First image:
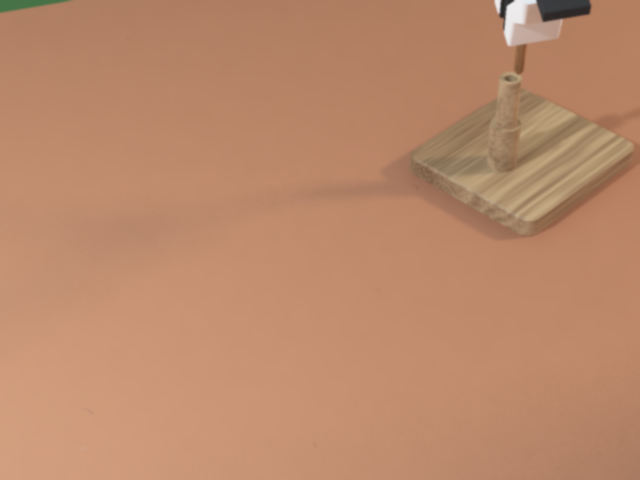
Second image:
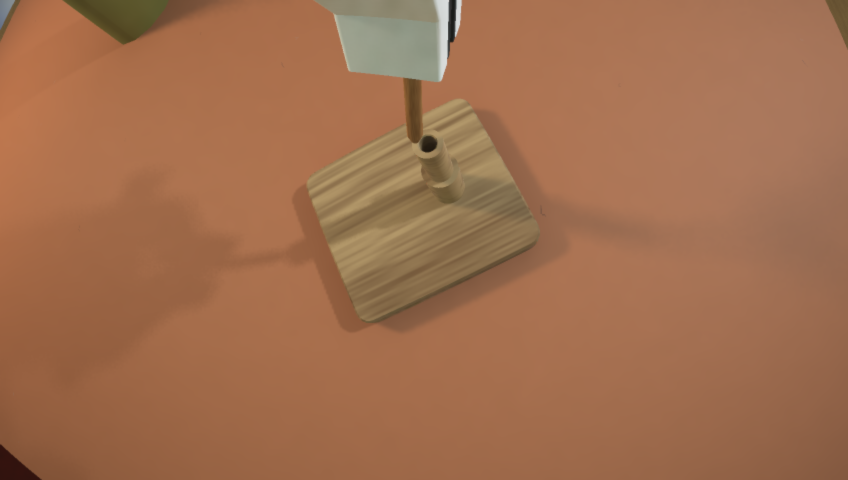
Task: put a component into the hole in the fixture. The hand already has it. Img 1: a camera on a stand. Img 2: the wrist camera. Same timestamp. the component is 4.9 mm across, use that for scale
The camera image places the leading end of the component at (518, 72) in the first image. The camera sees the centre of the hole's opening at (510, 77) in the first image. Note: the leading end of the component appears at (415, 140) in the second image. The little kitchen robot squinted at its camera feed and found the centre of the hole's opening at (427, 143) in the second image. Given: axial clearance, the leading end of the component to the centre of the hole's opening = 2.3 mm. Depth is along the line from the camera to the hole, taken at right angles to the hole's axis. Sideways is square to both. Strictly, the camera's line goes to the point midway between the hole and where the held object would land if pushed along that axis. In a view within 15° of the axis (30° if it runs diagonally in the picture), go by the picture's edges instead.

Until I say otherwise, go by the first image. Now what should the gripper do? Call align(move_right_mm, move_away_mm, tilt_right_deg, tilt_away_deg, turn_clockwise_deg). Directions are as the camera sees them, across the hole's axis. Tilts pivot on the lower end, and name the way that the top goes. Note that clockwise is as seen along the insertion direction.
align(-3.2, -1.4, 0, 20, 0)
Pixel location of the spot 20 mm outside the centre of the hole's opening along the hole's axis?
(514, 39)
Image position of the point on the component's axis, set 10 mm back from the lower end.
(520, 58)
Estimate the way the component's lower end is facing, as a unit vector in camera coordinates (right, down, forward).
[0.06, 0.51, 0.86]
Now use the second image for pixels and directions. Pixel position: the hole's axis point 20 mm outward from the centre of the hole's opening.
(414, 115)
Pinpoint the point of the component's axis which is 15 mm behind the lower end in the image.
(413, 106)
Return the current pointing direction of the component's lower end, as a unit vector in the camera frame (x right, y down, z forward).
[0.01, 0.45, 0.89]
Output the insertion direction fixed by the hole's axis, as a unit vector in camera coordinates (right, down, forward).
[0.19, 0.17, 0.97]
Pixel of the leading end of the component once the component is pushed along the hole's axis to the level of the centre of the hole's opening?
(416, 143)
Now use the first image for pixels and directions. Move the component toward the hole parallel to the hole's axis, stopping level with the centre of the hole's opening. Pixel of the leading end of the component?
(518, 76)
